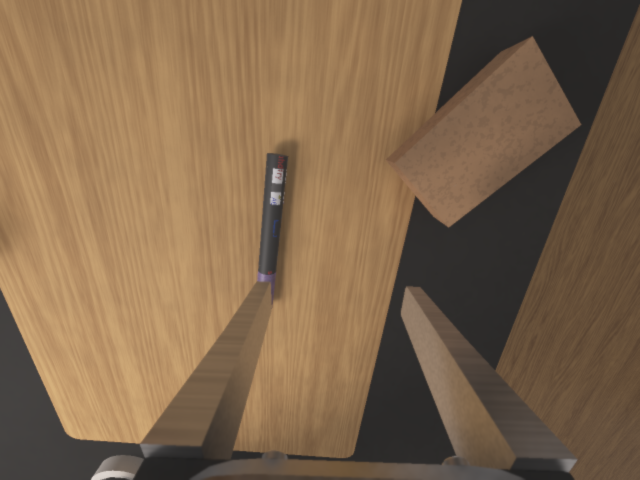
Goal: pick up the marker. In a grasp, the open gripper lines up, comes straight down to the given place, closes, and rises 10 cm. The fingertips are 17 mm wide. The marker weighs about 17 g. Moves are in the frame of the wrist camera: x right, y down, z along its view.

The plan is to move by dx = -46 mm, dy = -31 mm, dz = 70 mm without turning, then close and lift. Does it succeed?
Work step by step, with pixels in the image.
Open fingertips: [231, 236] and [316, 239]
Their height above the table: 22 mm
Way in: clear.
Between the pads: nothing. They close 6 mm short of it.
Answer: No.
